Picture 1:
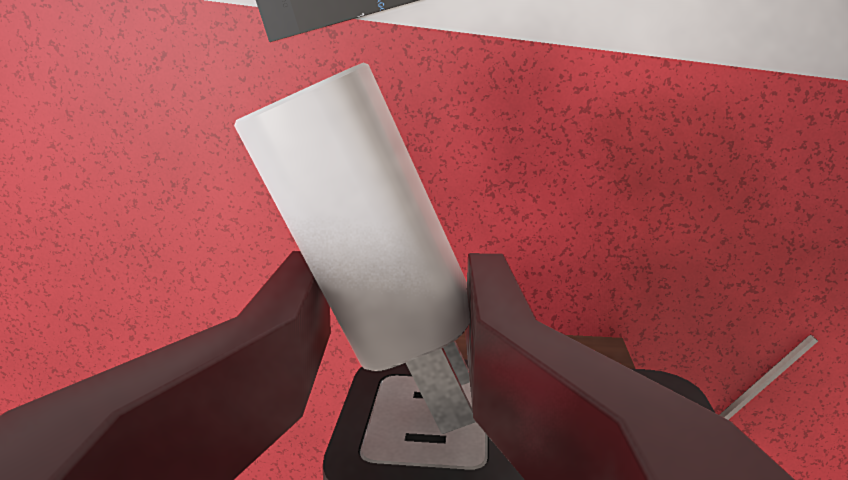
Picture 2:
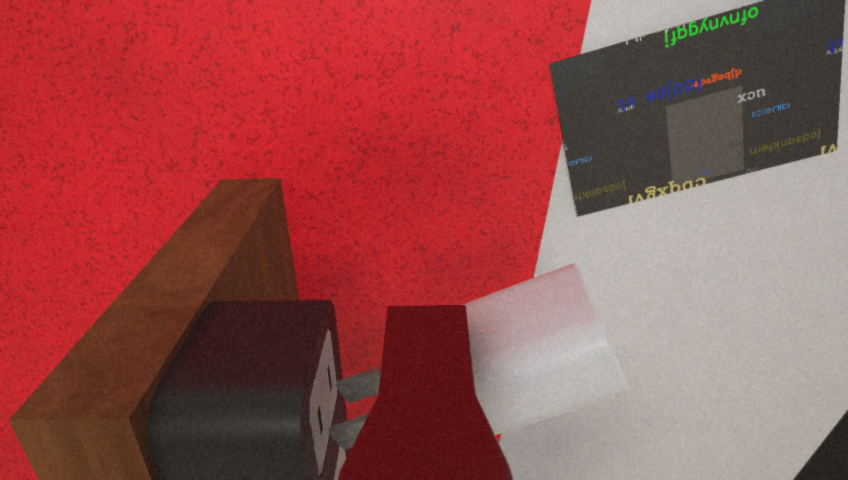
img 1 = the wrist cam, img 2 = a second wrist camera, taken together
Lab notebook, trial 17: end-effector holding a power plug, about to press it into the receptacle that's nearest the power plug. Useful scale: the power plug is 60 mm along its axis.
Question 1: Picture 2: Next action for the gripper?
Swing the power plug's tail end 16.3° toward the bottom of the picture and 18.3° to the far side, pivoting on its tip. Turn it 4.6° clockwise, as seen from its tail end. Shift the power plug 3.5 mm toward the top of the picture and 3.9 mm to the near side. Then push it straight in.
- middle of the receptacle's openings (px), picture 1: (428, 416)
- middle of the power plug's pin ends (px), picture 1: (458, 405)
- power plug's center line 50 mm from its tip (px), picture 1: (333, 149)
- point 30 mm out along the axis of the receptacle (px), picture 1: (430, 259)
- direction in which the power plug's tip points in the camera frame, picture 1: [0.40, 0.88, 0.27]
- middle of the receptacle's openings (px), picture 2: (325, 398)
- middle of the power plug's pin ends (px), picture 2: (338, 415)
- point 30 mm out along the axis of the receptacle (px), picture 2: (463, 396)
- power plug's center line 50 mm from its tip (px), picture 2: (553, 340)
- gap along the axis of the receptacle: 2.4 mm
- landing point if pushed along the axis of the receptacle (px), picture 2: (327, 415)
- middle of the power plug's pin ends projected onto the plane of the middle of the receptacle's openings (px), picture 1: (458, 416)

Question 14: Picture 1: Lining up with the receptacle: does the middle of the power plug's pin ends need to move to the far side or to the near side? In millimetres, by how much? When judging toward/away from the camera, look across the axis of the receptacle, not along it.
0.0 mm

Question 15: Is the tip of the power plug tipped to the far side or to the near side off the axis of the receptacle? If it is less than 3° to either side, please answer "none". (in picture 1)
none
